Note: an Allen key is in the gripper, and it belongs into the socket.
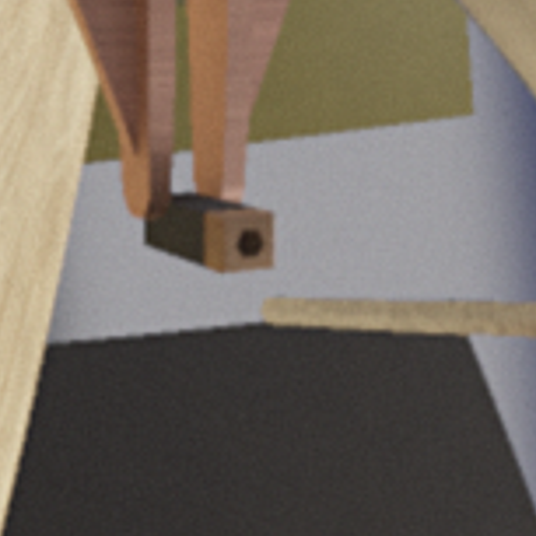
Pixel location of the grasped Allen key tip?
[271, 309]

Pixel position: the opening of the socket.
[250, 243]

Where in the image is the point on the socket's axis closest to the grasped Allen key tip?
[286, 254]

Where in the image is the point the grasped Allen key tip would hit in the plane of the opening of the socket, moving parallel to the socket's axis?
[235, 295]

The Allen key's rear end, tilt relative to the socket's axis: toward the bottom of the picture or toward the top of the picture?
up

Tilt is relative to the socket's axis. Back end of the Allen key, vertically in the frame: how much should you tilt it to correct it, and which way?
8.9°, down

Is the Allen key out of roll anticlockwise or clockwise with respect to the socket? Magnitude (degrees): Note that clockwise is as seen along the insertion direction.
Hard to tell from this view: probably between 13.0° clockwise and 22.0° anticlockwise. I'd look again from closer, or from another side.
